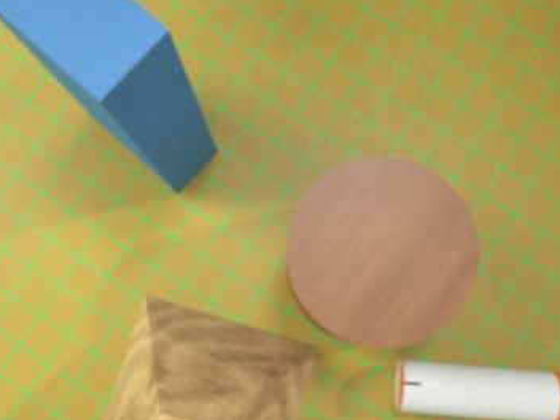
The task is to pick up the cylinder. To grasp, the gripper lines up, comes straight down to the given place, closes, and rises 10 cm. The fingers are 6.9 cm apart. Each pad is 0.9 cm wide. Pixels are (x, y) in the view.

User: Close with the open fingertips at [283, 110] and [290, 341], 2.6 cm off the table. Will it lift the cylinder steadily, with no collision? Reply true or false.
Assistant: false
